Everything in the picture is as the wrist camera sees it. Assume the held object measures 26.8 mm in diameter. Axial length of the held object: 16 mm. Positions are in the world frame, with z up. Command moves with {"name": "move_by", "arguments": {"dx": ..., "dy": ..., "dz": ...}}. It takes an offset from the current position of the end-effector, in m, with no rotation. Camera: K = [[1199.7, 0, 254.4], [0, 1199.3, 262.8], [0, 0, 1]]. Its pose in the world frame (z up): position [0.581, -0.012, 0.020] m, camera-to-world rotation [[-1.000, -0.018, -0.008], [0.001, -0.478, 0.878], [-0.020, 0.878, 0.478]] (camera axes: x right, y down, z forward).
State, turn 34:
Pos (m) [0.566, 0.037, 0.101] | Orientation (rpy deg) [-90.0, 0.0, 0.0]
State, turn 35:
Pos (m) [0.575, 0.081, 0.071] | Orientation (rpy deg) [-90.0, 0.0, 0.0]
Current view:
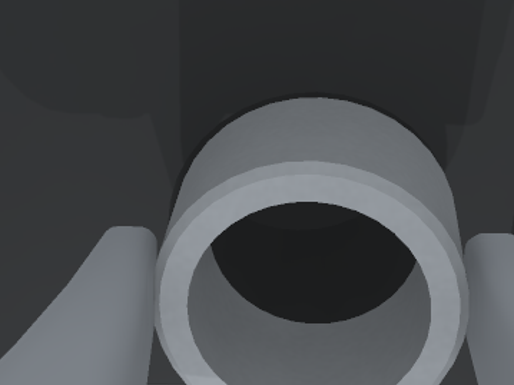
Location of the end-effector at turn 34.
[0.566, 0.037, 0.101]
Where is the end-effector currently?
[0.575, 0.081, 0.071]
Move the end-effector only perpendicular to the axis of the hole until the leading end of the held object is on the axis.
{"name": "move_by", "arguments": {"dx": 0.000, "dy": 0.000, "dz": 0.002}}
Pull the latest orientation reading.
[-90.0, 0.0, 0.0]
